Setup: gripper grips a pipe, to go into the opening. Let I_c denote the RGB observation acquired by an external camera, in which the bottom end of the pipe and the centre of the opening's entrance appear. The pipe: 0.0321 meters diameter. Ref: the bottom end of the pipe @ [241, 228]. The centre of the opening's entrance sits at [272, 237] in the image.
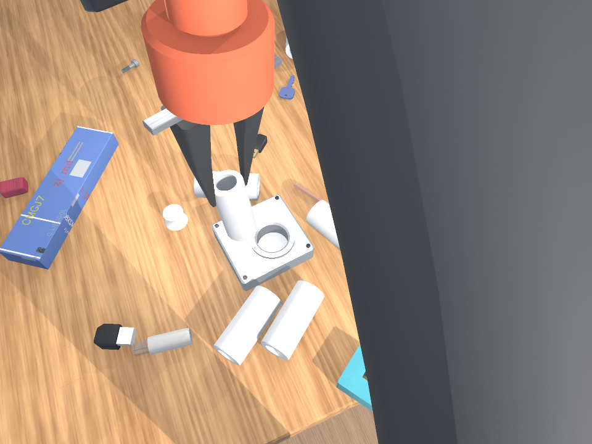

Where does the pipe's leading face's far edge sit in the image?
[240, 216]

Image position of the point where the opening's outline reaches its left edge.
[256, 239]

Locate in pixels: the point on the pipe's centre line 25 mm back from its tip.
[236, 214]

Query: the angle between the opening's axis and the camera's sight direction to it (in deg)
29

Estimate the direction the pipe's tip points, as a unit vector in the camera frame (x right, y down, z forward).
[0.10, 0.58, 0.81]

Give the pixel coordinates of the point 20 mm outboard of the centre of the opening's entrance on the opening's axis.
[271, 228]

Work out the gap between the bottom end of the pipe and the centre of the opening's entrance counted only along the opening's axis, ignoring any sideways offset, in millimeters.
23.3

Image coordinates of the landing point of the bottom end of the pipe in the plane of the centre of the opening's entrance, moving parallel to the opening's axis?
[243, 239]

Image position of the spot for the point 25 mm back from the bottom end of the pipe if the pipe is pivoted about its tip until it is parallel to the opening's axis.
[238, 215]

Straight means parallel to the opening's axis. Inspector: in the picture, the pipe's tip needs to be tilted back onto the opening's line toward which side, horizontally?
Left

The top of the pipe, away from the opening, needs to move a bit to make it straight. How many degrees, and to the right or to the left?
4° to the right

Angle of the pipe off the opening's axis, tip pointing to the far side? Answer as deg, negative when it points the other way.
-6

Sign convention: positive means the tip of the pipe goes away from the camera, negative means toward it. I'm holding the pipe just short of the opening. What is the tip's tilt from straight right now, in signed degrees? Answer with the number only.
-6
